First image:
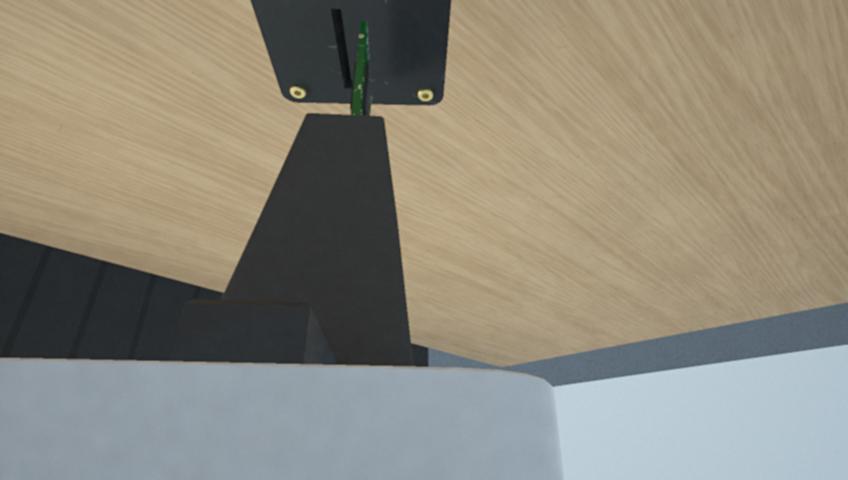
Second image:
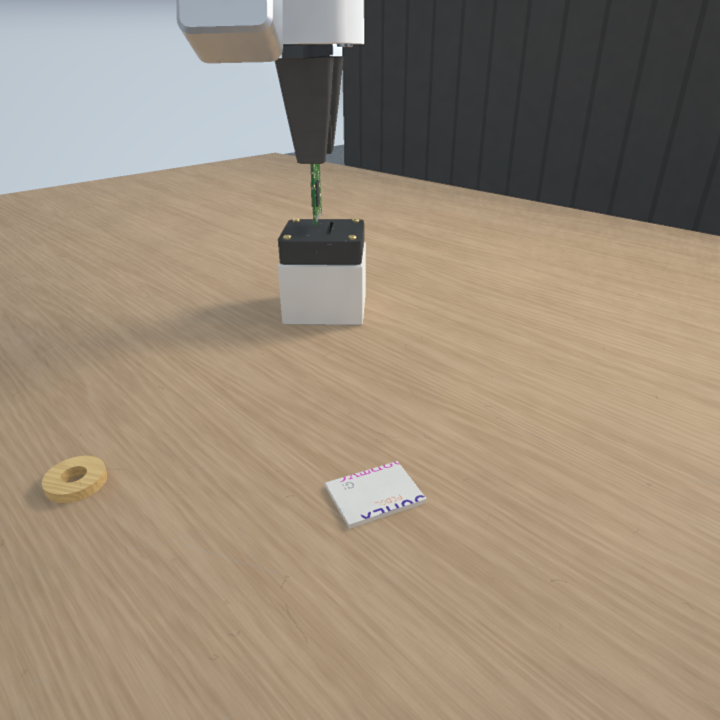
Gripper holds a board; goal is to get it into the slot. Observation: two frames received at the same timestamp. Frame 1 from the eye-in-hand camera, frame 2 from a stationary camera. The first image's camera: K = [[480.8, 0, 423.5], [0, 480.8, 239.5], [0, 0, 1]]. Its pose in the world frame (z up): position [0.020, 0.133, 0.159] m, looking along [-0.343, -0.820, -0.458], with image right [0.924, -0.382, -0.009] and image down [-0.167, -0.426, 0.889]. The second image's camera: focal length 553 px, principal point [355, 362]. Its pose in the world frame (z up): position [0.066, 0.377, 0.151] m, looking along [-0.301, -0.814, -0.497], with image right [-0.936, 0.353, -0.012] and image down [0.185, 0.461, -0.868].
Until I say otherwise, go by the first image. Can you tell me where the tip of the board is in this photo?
[366, 62]
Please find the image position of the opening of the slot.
[342, 52]
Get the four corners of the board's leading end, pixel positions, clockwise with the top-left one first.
[360, 20], [367, 20], [371, 97], [366, 97]
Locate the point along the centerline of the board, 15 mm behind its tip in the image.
[363, 105]
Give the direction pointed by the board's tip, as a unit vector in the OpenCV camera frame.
[0.01, -0.89, 0.46]
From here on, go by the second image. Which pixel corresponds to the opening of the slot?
[329, 227]
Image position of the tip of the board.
[317, 219]
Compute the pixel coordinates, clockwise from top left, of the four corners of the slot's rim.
[329, 221], [333, 221], [329, 234], [325, 234]
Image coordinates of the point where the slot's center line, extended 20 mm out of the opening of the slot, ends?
[328, 194]
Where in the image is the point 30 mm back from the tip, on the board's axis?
[315, 168]
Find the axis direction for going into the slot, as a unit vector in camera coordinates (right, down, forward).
[0.01, 0.87, 0.50]
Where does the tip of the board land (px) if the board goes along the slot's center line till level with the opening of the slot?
[318, 228]
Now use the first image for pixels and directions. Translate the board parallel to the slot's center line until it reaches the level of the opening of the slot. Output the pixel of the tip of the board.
[368, 47]
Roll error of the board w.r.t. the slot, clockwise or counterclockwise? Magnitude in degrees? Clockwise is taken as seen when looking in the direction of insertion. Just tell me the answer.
Clockwise, 2°
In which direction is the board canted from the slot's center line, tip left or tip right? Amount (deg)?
0°
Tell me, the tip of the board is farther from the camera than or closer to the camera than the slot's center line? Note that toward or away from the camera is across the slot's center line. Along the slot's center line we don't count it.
Closer
